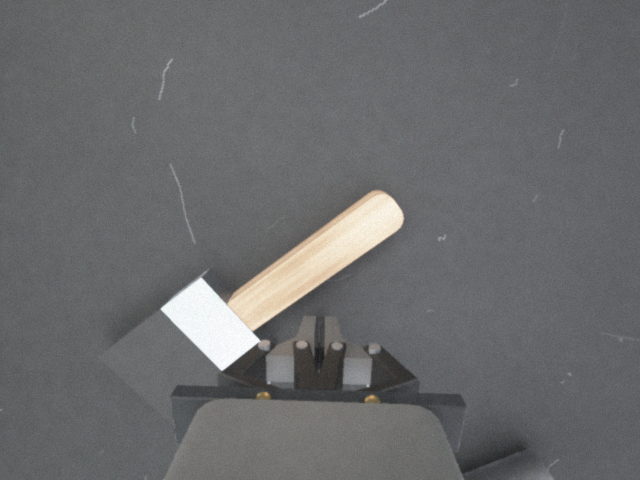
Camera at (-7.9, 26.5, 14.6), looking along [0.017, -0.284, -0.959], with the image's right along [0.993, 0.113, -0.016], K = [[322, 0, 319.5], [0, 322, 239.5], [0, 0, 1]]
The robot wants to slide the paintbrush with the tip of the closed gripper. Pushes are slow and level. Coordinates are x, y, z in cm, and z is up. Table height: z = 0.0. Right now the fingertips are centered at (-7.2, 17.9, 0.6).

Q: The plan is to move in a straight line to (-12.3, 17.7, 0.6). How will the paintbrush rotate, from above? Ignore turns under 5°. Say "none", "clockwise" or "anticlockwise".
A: none

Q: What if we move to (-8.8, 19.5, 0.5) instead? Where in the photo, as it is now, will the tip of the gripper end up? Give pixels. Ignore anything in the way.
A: (289, 292)
